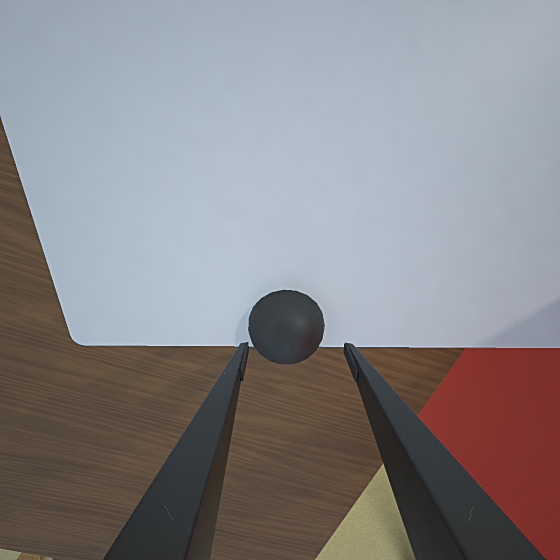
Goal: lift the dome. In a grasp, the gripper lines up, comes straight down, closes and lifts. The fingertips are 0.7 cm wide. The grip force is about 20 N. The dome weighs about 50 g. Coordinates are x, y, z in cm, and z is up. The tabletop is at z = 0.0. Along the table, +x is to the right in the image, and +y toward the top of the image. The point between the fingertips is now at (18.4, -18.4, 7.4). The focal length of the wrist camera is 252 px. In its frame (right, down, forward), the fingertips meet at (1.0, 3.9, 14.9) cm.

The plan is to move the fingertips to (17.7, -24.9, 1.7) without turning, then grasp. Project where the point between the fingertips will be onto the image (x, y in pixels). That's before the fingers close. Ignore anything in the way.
(283, 371)

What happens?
The fingers miss it, and close on air.
